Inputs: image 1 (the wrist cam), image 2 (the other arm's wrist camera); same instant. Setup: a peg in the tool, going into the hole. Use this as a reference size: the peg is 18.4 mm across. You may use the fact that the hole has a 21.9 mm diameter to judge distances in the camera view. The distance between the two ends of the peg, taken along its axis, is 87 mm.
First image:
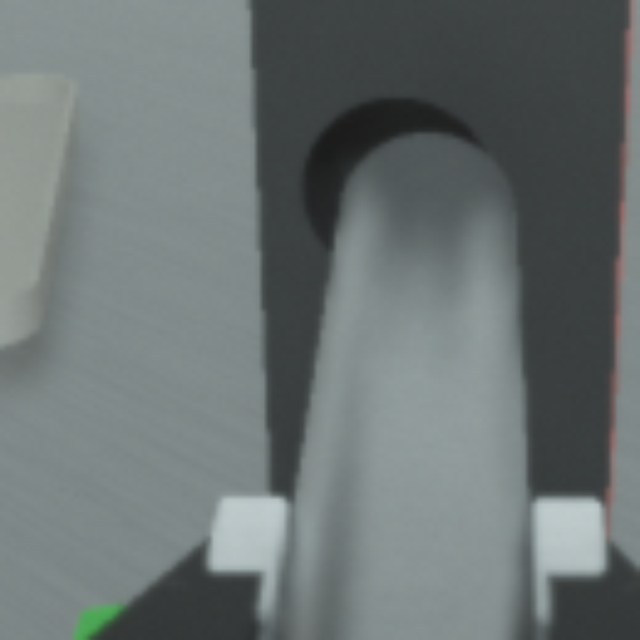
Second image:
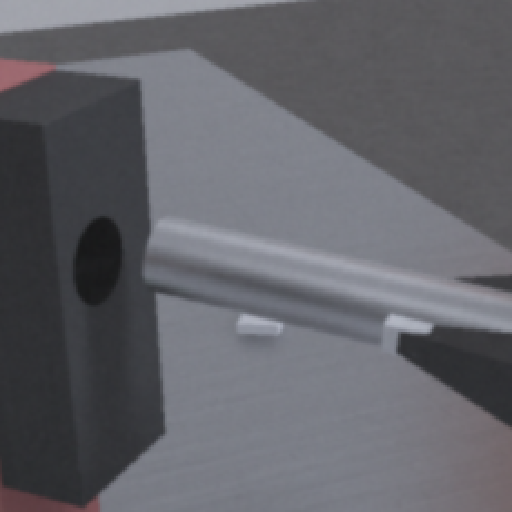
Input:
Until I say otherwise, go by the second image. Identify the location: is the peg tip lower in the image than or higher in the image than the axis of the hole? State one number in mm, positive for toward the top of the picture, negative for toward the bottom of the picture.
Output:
4.3
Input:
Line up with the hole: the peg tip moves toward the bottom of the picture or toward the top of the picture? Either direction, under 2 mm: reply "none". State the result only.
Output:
down
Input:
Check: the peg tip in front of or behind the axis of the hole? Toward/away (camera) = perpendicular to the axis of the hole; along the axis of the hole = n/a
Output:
behind
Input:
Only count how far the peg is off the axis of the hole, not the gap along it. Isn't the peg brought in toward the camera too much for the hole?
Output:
No
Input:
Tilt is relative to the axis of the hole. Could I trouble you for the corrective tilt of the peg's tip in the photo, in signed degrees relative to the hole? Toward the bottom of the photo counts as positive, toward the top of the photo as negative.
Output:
+3°
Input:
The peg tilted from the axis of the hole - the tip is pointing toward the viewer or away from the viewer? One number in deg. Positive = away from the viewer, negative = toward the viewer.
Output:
-6
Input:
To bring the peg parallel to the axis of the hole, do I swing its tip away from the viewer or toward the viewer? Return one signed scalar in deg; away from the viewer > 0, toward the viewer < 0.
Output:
6
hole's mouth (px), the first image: (398, 192)
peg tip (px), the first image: (428, 215)
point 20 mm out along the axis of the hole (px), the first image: (378, 253)
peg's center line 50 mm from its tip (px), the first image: (414, 468)
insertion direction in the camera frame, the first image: [0.08, -0.41, 0.91]
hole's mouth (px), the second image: (98, 261)
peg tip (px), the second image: (161, 254)
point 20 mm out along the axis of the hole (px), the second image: (170, 274)
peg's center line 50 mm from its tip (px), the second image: (359, 301)
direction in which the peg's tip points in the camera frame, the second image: [-0.92, -0.24, 0.31]
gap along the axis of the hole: 14.9 mm
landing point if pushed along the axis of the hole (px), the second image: (108, 245)
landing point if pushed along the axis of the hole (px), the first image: (439, 172)
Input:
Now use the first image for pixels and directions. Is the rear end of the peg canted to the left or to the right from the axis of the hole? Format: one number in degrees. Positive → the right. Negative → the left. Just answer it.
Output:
5
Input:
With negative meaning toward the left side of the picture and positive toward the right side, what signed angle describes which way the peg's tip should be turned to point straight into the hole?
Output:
+5°
